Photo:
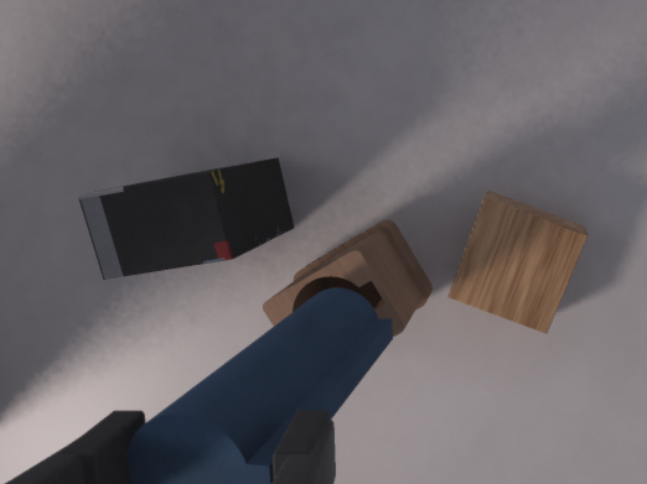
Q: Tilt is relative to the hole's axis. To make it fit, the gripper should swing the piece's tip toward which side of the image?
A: Left

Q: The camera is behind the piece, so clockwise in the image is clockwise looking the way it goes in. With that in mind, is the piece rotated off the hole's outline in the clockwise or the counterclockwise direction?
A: It's rotated off in the clockwise direction.

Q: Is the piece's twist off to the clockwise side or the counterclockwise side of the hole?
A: clockwise

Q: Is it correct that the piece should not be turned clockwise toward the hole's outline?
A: Yes

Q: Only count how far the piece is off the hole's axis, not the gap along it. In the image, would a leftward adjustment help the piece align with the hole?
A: Yes

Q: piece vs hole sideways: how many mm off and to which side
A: 5 mm, right

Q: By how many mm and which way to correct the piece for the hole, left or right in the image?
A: 5 mm left
